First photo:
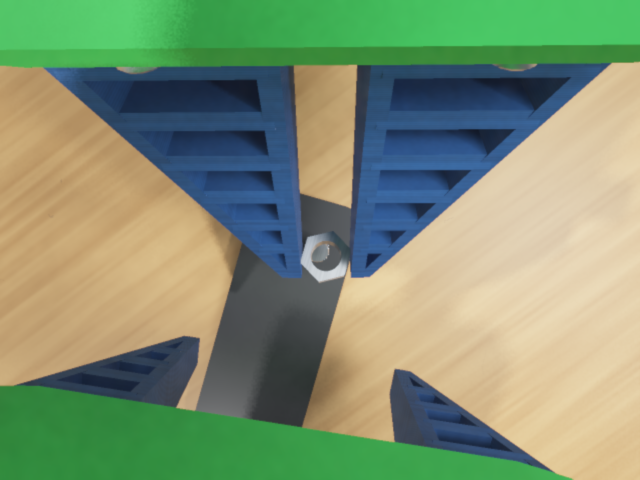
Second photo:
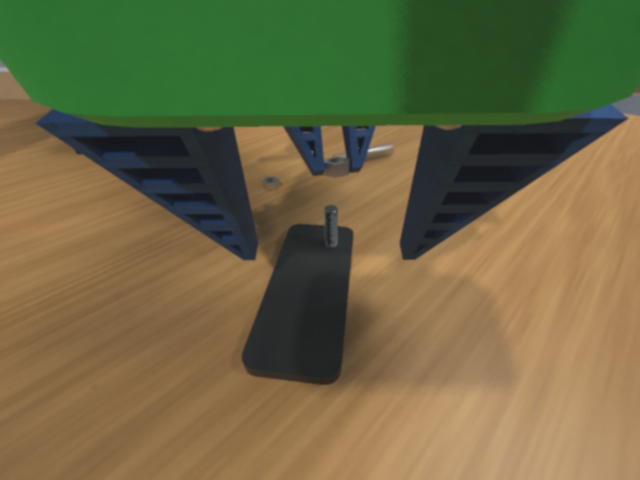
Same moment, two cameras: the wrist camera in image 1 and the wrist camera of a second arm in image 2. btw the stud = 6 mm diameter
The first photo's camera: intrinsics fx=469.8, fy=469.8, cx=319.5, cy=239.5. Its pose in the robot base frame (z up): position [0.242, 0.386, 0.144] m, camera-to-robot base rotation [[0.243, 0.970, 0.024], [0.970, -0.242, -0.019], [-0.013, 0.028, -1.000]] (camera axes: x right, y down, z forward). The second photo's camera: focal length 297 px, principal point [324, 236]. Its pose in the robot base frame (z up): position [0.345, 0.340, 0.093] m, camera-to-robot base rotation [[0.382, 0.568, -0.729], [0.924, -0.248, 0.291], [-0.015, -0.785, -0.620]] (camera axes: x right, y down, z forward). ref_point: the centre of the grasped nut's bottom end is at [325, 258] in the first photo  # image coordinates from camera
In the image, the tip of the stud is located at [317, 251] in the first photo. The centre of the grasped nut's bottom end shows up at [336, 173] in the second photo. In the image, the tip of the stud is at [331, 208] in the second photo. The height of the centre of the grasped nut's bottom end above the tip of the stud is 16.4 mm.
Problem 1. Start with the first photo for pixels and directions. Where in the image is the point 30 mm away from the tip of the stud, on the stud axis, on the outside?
[314, 259]

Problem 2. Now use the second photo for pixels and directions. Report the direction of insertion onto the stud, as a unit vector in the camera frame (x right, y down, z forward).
[0.01, 0.78, 0.62]

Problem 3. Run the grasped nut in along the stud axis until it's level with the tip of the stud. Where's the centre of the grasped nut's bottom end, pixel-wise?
[336, 208]

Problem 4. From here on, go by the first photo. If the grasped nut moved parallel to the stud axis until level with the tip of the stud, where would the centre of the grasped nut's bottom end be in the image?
[325, 254]

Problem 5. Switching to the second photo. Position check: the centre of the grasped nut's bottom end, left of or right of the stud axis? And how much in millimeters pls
Right, 2.3 mm

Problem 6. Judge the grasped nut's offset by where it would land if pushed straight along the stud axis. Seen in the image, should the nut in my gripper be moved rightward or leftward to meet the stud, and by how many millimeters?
Leftward, 2.3 mm

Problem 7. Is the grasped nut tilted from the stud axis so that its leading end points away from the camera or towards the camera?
Towards

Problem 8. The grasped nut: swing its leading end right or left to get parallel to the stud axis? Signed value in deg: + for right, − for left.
-2

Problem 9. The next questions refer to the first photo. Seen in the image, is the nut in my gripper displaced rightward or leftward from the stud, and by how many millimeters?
Rightward, 2.2 mm
